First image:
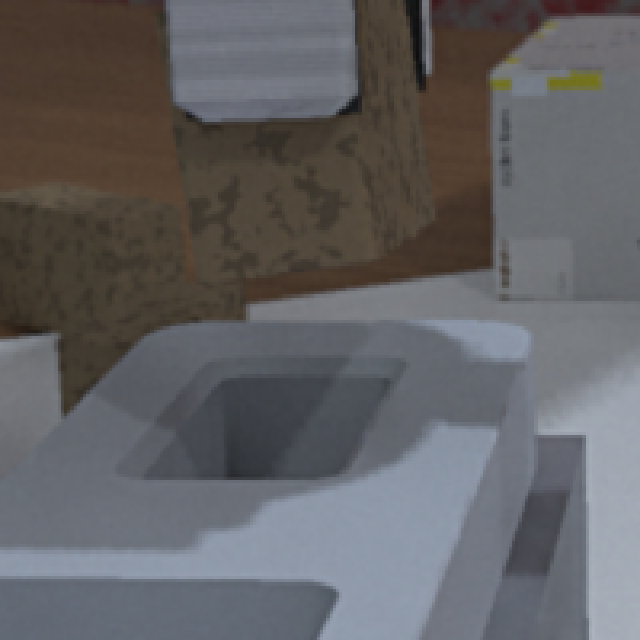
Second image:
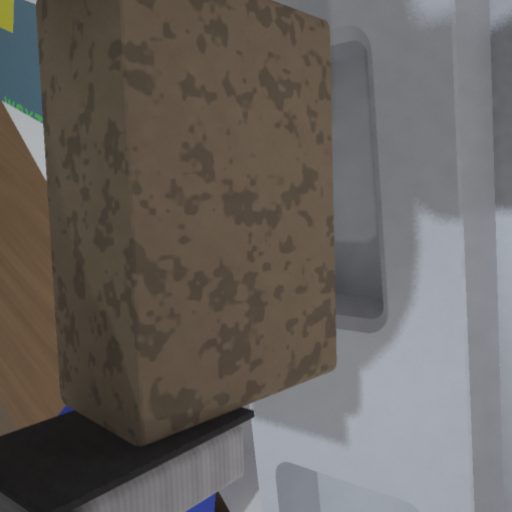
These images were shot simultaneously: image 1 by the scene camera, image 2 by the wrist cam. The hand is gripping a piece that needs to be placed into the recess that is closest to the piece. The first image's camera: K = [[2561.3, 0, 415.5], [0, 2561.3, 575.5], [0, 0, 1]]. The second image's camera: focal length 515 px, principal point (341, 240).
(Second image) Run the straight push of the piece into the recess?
Not yet. Tilt the piece's rear end 7 deg down in the image and 7 deg toward the camera, pivoting on its leading end. Shift the piece 1.1 mm up in the image and 7.1 mm away from the camera. Then slide it straight in.

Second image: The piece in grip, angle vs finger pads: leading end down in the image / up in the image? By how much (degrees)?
0 deg

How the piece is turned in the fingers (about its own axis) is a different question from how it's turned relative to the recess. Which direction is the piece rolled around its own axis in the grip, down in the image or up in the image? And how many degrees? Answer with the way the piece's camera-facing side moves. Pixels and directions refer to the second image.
0 deg

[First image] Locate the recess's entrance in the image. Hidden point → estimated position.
(271, 413)

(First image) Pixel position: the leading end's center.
(325, 250)

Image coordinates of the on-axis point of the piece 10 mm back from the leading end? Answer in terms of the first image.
(311, 159)

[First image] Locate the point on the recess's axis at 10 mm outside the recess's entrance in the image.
(266, 326)

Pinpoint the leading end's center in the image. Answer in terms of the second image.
(283, 201)

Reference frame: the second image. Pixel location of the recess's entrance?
(318, 188)

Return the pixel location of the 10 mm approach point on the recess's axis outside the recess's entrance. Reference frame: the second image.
(283, 194)

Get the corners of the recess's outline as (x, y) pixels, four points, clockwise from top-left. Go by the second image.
(260, 58), (359, 35), (379, 324), (285, 311)

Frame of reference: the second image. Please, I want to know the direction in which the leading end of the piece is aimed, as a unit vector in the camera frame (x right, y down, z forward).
[0.65, -0.07, 0.76]

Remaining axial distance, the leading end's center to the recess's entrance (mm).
18.7 mm

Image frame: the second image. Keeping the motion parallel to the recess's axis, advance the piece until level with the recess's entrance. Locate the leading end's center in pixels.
(352, 188)

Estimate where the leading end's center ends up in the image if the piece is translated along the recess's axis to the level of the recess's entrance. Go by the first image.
(333, 413)
